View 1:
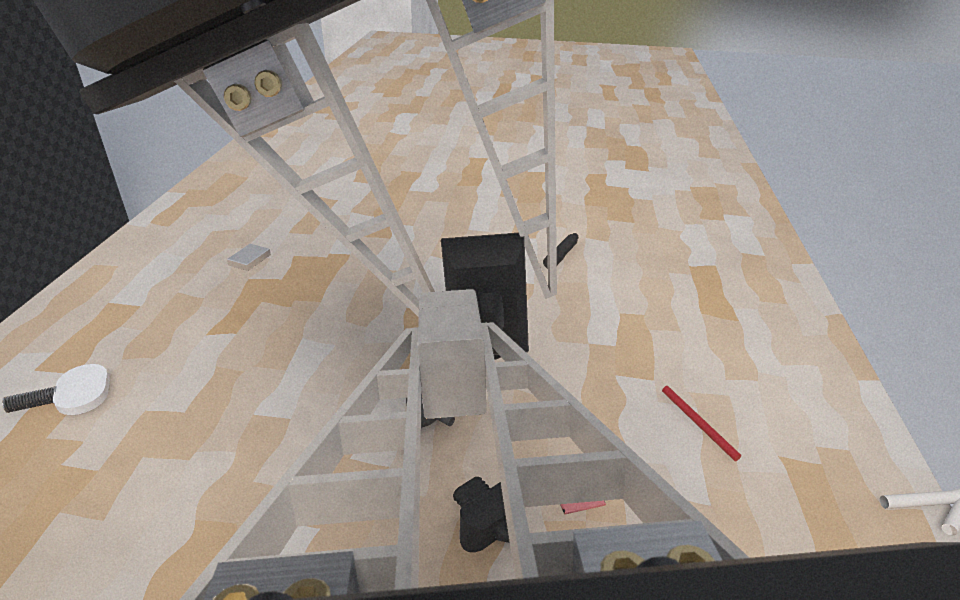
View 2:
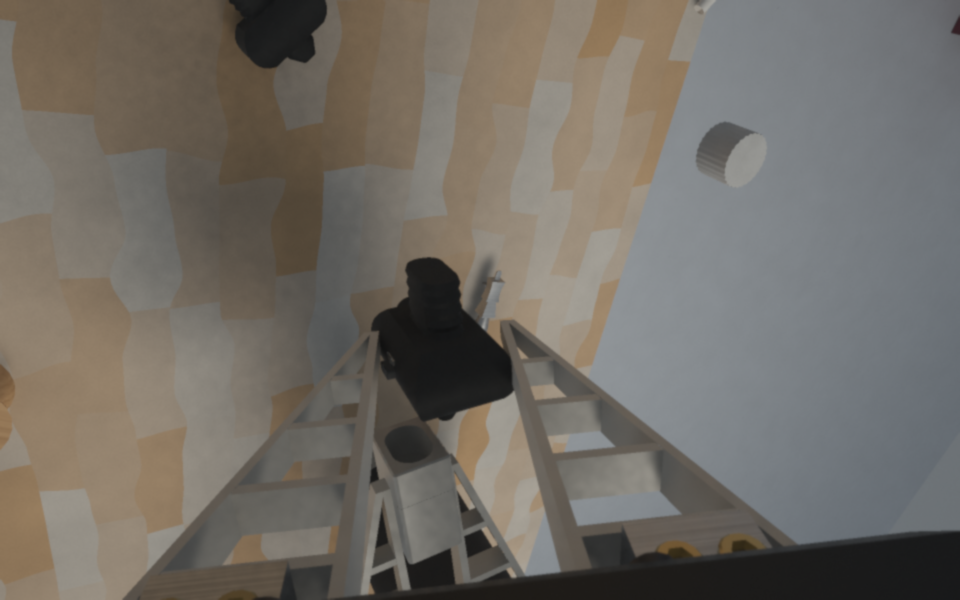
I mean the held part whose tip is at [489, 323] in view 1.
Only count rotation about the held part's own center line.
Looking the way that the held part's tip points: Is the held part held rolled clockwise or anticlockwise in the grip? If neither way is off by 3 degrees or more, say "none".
Anticlockwise
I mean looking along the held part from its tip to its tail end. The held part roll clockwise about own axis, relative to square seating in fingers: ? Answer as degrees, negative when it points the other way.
+18
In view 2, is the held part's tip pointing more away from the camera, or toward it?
Away
